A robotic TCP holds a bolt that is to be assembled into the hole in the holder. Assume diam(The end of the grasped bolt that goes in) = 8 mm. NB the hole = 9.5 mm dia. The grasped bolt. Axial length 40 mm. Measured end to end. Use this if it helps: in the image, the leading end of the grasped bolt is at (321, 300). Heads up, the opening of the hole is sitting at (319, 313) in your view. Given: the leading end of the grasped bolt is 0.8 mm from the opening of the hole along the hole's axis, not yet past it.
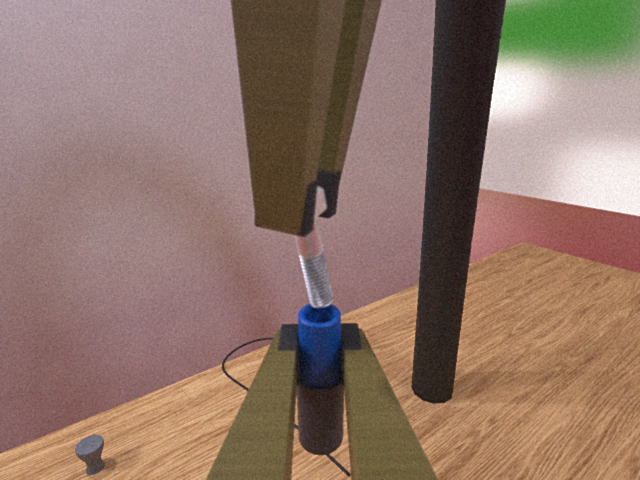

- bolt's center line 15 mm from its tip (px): (313, 263)
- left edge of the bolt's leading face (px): (310, 302)
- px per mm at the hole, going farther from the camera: 1.8
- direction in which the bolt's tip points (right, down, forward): [0.17, 0.86, 0.48]
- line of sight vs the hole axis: 56 deg
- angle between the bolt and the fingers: 18 deg
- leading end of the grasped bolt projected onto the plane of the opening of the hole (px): (321, 303)
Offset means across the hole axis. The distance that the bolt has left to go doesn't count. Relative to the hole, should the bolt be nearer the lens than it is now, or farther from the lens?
Nearer
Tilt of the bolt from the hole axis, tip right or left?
right
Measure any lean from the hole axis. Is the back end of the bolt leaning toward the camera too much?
Yes
